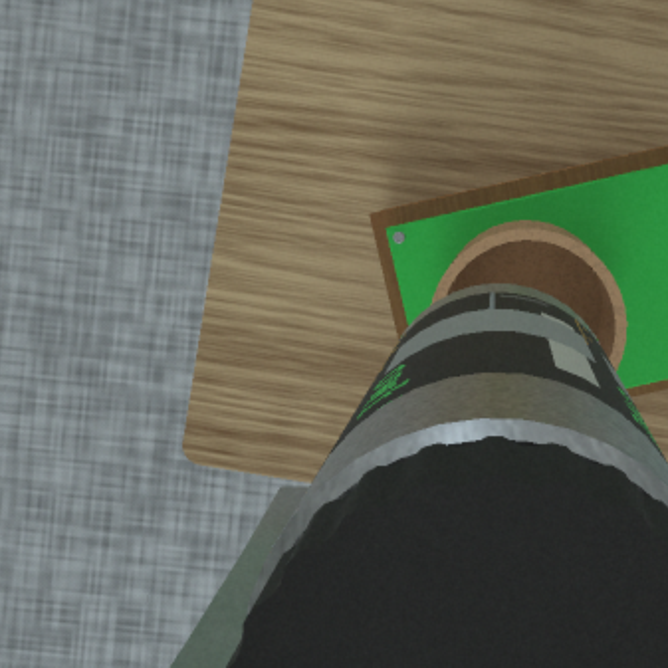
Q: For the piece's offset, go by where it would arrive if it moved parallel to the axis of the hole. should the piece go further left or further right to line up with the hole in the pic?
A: further right
